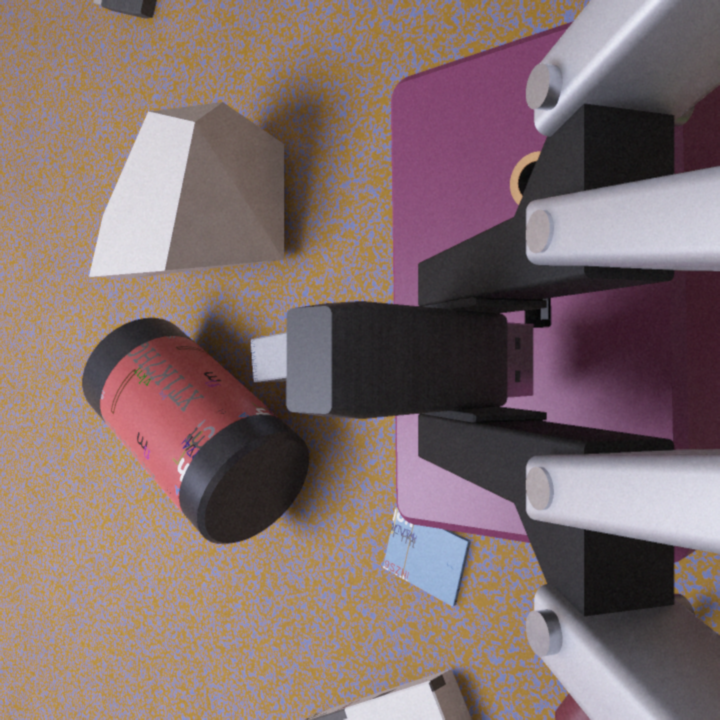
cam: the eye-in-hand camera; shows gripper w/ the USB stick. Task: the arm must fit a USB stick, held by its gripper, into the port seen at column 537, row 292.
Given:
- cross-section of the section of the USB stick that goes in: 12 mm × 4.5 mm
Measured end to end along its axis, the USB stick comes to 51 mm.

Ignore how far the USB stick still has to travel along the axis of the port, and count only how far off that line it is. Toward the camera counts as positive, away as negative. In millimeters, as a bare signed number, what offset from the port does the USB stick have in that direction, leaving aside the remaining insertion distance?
2.0
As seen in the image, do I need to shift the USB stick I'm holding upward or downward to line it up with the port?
upward
